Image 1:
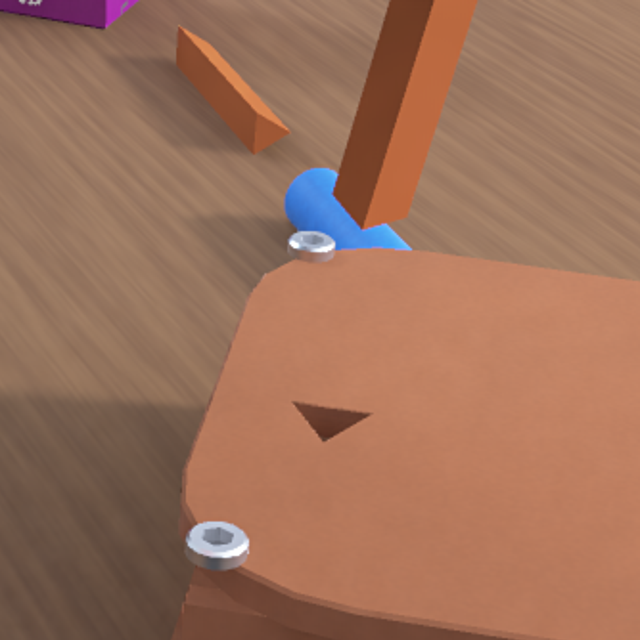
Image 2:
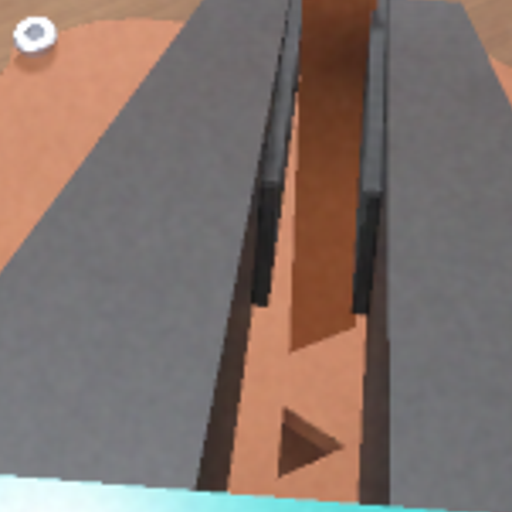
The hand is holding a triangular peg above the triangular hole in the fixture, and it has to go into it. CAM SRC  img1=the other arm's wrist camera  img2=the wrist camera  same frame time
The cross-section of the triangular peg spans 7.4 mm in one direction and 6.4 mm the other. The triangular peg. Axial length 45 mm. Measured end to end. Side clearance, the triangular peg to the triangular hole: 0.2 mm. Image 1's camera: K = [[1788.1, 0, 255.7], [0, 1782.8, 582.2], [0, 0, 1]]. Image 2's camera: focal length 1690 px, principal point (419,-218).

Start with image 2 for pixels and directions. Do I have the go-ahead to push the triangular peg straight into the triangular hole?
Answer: Not yet. Swing the triangular peg's tail end 9.5° towards the camera, pivoting on its bottom. Shift the triangular peg 1 mm towards the camera. Then slide it straight in.
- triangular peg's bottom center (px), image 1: (366,214)
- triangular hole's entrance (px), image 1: (329,418)
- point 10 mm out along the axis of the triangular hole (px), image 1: (340,329)
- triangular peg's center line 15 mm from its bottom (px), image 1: (415,60)
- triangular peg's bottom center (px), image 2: (313,324)
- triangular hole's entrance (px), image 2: (302,443)
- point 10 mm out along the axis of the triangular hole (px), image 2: (306,396)
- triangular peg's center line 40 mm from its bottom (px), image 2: (328,14)
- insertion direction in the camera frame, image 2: [-0.09, 0.74, 0.66]
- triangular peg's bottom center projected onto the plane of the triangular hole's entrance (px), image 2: (302,433)
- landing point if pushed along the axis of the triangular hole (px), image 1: (340,420)
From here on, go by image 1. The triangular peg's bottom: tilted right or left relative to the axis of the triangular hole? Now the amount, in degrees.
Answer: left, 9.6°
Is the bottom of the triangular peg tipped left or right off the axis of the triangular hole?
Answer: left
